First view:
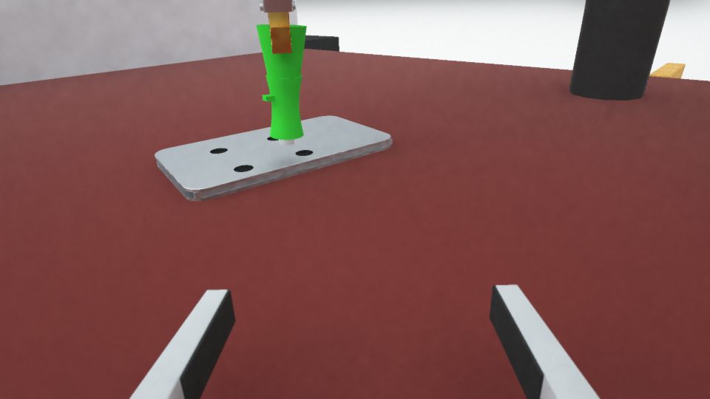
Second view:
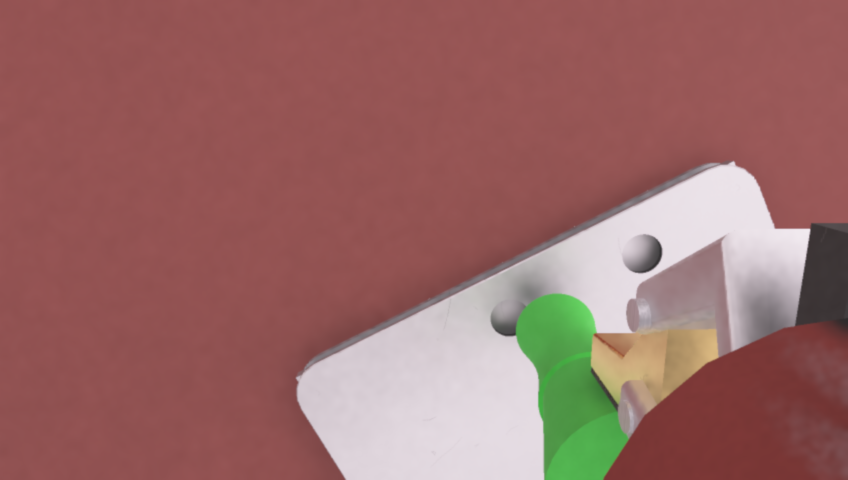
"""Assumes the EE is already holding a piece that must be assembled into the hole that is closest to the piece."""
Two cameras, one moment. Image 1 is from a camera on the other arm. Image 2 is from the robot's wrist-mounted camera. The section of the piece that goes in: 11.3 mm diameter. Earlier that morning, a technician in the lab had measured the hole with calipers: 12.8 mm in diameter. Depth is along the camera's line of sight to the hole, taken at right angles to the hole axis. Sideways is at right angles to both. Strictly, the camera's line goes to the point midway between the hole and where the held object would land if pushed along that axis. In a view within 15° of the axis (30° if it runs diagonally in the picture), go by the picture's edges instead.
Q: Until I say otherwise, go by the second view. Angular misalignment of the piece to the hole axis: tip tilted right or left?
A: right

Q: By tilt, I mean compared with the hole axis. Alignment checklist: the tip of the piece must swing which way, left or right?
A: left

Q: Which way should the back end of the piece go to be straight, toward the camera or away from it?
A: Away from the camera, by 2°.
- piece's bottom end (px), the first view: (287, 143)
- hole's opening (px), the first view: (304, 152)
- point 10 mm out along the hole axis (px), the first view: (303, 139)
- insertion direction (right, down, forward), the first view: [0.03, 0.89, 0.45]
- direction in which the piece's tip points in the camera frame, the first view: [-0.03, 0.90, 0.44]
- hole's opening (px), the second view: (510, 318)
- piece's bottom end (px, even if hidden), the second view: (551, 323)
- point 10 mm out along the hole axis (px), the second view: (515, 330)
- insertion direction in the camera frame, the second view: [-0.01, -0.22, 0.98]
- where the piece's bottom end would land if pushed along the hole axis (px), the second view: (545, 313)
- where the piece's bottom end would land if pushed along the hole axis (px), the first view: (288, 154)

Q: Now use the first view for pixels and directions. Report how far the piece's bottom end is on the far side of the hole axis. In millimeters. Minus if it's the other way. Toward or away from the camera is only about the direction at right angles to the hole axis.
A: -1.7

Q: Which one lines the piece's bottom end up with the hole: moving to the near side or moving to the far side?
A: far side
